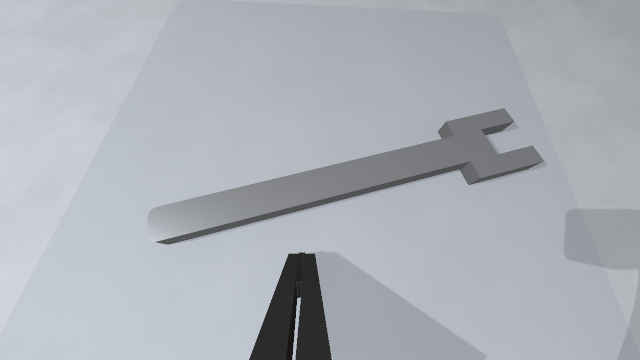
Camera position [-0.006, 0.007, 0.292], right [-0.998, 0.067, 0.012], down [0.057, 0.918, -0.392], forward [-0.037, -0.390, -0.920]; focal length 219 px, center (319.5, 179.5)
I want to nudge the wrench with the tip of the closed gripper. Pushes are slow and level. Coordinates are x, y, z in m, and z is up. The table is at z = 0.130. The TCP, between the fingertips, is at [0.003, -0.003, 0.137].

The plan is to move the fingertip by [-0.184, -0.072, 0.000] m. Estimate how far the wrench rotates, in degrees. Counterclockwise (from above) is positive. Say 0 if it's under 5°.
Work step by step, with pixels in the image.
The push goes from [302, 259] to [523, 151].
In the image, it goes mostly right.
The center of mass is at [369, 174].
The push's line passes below the center of mass.
Pushing right, below the center of mass, turns it counterclockwise.
Answer: 8
